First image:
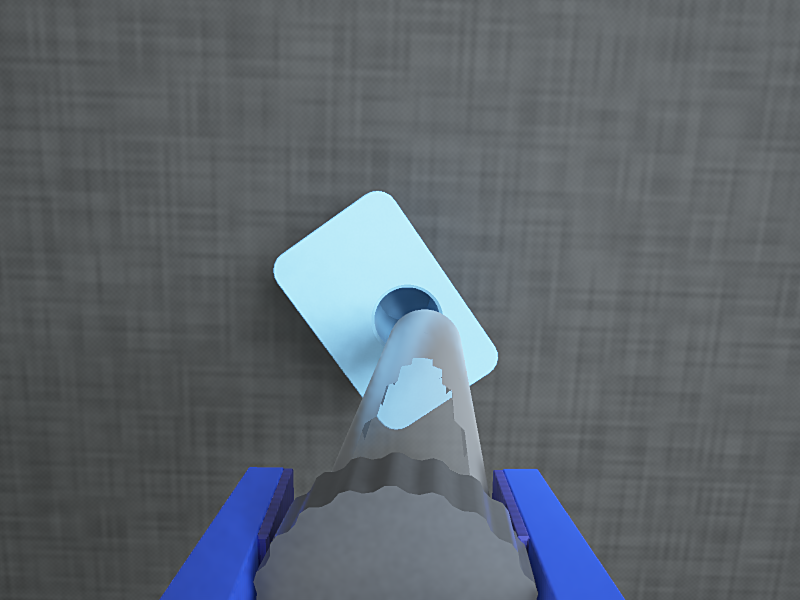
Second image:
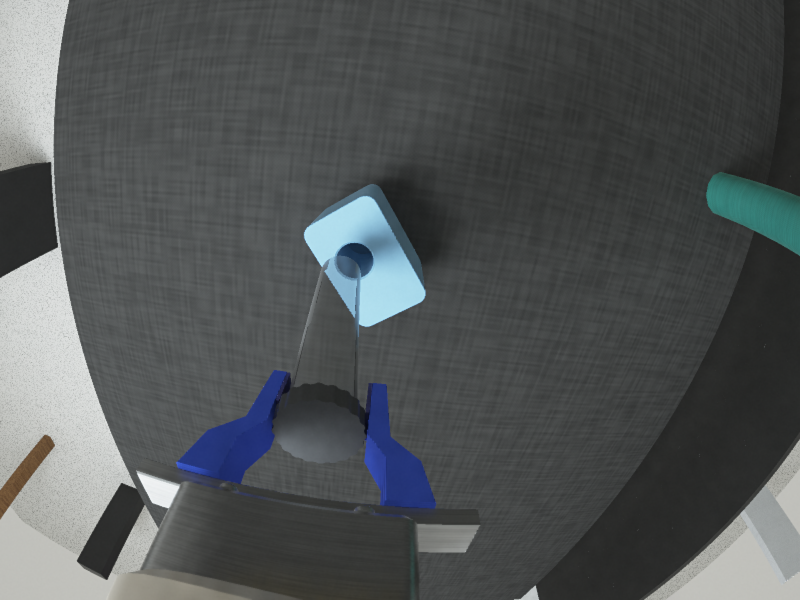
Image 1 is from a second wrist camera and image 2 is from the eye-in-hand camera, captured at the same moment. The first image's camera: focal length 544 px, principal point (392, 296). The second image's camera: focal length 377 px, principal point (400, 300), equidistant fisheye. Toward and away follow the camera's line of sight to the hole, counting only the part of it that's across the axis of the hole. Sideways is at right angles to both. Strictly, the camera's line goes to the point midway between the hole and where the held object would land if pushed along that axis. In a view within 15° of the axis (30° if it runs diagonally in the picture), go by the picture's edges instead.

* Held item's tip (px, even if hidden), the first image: (424, 344)
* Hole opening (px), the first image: (407, 320)
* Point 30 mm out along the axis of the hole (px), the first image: (409, 339)
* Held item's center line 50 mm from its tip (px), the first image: (419, 388)
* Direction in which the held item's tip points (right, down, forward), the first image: [0.08, -0.14, 0.99]
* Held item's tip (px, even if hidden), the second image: (340, 274)
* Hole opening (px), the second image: (354, 261)
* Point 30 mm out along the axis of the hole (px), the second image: (349, 276)
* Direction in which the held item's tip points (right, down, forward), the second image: [-0.08, -0.46, 0.89]
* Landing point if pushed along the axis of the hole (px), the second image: (347, 258)
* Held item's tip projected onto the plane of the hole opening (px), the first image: (420, 324)
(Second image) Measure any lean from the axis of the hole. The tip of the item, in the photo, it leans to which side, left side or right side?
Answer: left
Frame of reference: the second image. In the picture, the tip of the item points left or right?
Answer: left
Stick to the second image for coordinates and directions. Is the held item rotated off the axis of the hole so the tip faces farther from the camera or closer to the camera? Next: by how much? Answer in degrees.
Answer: Closer, 1°
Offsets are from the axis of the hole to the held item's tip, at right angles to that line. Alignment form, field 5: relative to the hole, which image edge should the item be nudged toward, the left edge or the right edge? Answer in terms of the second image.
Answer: Right edge
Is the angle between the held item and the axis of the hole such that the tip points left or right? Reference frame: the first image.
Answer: Right
